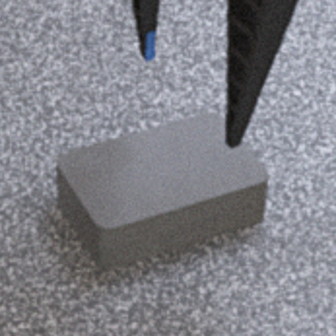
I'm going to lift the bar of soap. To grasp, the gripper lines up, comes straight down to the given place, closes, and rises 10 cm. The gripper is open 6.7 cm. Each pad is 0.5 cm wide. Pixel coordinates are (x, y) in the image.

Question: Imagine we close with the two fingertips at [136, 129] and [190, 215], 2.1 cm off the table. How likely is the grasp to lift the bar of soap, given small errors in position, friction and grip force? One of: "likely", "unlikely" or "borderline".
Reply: borderline
